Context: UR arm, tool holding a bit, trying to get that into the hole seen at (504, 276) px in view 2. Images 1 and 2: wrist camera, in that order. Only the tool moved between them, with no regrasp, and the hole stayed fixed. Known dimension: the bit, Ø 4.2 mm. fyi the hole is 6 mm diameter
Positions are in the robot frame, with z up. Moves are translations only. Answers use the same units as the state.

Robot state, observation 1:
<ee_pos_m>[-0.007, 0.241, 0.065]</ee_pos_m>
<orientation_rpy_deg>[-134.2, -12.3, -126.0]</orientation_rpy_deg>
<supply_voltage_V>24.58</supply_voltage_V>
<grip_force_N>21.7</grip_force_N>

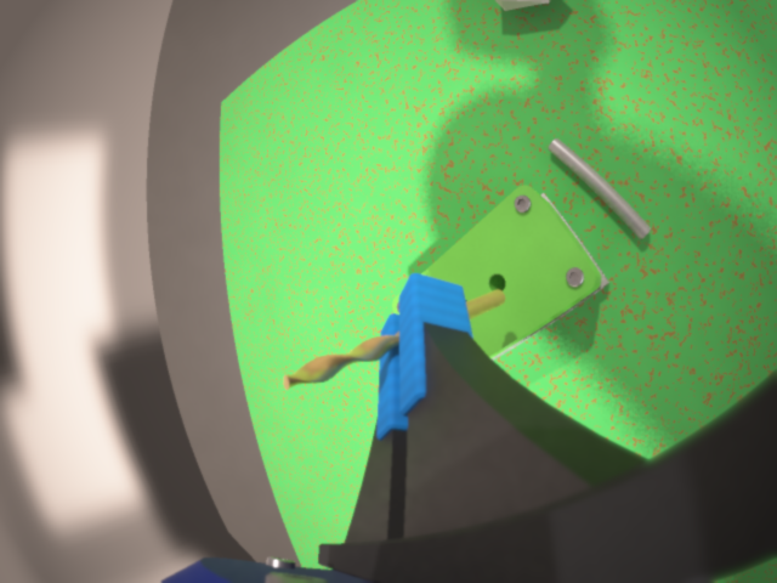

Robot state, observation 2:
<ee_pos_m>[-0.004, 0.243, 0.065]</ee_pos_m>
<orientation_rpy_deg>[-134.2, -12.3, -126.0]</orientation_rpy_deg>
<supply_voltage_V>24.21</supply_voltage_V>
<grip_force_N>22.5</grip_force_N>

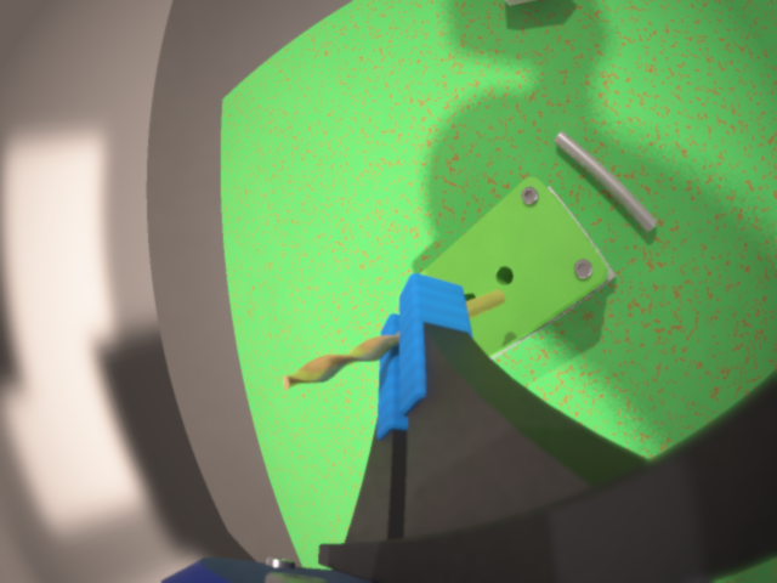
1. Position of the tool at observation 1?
[-0.007, 0.241, 0.065]

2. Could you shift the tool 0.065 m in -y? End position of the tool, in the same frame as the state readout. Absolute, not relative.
[-0.004, 0.178, 0.065]
